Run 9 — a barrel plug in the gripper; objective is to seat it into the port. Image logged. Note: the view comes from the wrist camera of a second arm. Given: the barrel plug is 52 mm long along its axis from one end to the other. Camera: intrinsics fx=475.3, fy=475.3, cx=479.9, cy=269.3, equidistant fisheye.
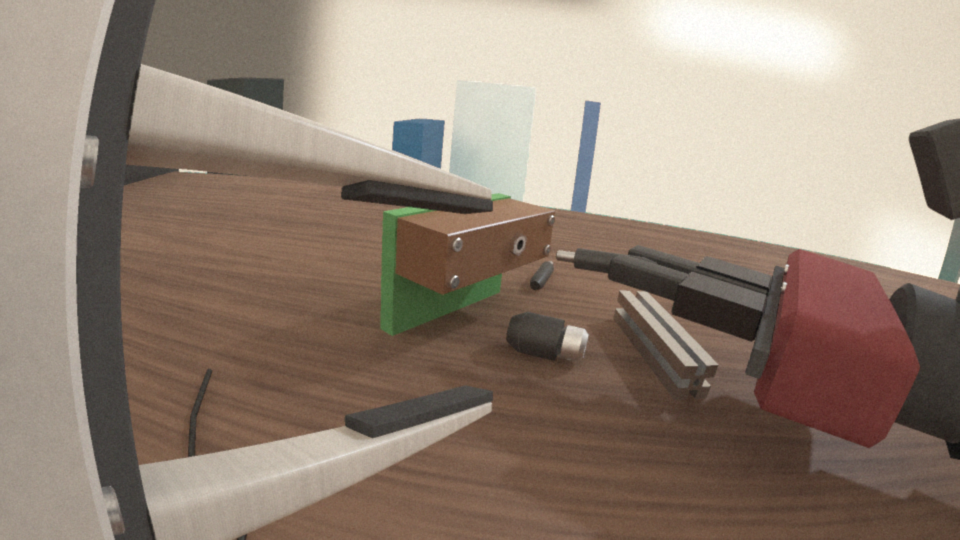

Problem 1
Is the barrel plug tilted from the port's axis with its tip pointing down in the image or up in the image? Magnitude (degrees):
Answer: down, 9 deg
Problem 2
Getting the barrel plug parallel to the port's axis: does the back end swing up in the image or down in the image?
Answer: down
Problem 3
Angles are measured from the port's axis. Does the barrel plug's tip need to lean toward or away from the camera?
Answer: It needs to lean away from the camera.
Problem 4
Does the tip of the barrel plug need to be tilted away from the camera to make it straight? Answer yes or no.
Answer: yes
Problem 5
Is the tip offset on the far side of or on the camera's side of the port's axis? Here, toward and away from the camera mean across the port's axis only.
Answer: far side
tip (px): (557, 255)
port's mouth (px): (520, 244)
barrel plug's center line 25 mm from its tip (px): (603, 262)
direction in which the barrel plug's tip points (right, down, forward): [-0.87, -0.15, 0.47]
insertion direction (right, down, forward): [-0.77, -0.29, 0.57]
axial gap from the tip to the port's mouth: 22 mm
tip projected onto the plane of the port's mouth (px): (522, 243)
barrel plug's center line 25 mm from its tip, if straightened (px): (599, 269)
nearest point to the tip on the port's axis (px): (554, 256)
